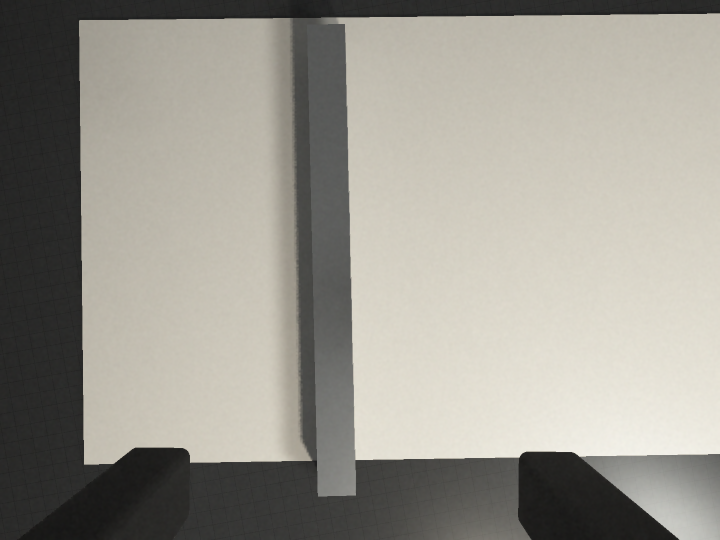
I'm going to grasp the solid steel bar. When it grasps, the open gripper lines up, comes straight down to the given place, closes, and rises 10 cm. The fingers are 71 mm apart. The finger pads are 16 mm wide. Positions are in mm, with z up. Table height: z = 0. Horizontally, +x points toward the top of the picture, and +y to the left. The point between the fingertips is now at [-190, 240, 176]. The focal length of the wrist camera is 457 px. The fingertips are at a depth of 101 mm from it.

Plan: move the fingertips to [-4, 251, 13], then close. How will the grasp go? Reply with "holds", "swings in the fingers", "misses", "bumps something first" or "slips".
swings in the fingers
